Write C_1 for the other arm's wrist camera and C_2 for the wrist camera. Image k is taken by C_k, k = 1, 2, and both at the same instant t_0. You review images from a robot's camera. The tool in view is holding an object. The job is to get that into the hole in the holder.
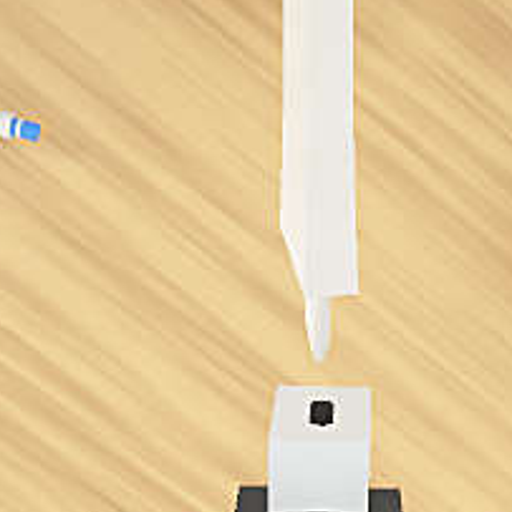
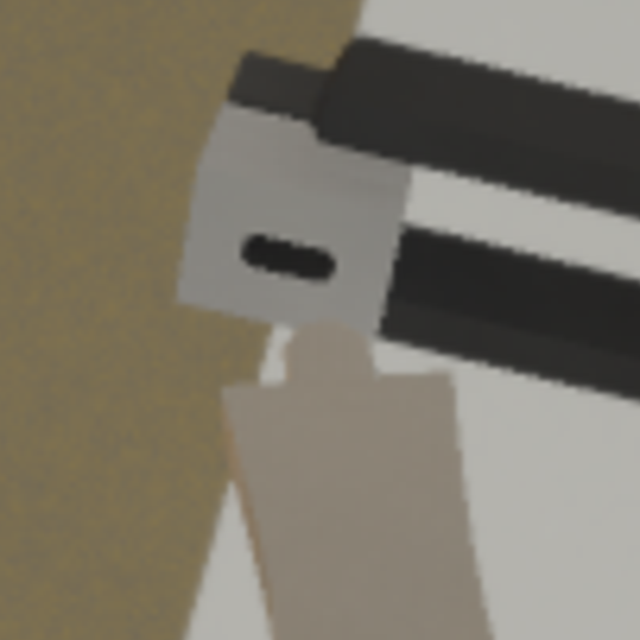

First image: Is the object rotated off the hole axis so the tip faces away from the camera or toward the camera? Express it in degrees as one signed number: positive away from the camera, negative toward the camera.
+12
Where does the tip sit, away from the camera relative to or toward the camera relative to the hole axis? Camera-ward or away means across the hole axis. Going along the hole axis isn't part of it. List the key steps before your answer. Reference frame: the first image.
The first image: tip at (317, 354), hole at (321, 412)
The second image: tip at (322, 327), hole at (288, 258)
Let g be the gap along the axis, d the offset away from the first image's camera, and s the offset to the right in the first image
s ≈ -0.5 mm
In the first image it looks 5.6 mm out along the axis: 0.91 g + 0.41 d = 5.6
In the second image it looks 3.2 mm across the axis (right is positive): -0.99 d - 0.11 s = 3.2
Solving: g = 7.6 mm, d = -3.2 mm
Answer: Toward
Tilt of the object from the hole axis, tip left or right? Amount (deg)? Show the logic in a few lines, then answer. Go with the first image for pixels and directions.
Tip at (317, 354)
30 mm back along its center line: (317, 40)
If it were straight, that would be at (322, 23)
The difference has a component of 4.9 px left
At about 12.1 px/mm, that's 4.9 / 12.1 = 0.4 mm
Its rear end leans asin(0.4 / 30) = 1° that way, so its tip points right
Answer: 1° right
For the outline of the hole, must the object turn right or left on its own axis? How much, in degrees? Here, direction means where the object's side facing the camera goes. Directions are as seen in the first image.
13° left
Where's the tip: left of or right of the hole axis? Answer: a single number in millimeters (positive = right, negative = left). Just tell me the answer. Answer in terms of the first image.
-0.5
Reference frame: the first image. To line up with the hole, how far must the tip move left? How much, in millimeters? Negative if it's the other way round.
-0.5
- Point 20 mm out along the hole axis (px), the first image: (325, 217)
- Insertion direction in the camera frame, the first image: [-0.03, 0.89, 0.46]
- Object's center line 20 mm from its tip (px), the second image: (355, 505)
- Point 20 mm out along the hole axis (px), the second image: (246, 405)
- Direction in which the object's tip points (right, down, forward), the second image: [-0.14, -0.61, 0.78]
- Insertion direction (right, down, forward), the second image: [0.05, -0.58, 0.81]
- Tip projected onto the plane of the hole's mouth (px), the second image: (334, 275)
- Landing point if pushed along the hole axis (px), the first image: (316, 425)
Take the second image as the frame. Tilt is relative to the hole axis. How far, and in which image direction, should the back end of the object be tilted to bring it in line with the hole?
12° to the left
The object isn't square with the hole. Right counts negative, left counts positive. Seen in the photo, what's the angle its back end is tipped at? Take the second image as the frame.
-12°
